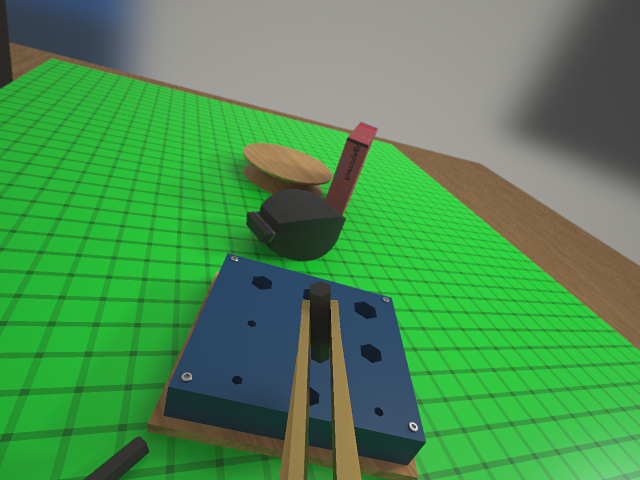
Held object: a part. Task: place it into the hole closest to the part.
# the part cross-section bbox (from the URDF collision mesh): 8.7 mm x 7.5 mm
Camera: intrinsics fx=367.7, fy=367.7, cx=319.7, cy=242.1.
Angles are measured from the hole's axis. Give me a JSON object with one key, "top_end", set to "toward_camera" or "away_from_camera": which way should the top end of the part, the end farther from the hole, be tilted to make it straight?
{"top_end": "away_from_camera"}
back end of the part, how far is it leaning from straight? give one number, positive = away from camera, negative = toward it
-9.2°
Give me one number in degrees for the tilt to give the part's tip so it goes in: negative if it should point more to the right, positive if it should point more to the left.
+15.7°
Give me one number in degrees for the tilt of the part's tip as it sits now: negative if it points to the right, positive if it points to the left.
-15.7°
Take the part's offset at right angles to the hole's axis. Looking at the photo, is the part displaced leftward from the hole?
Yes
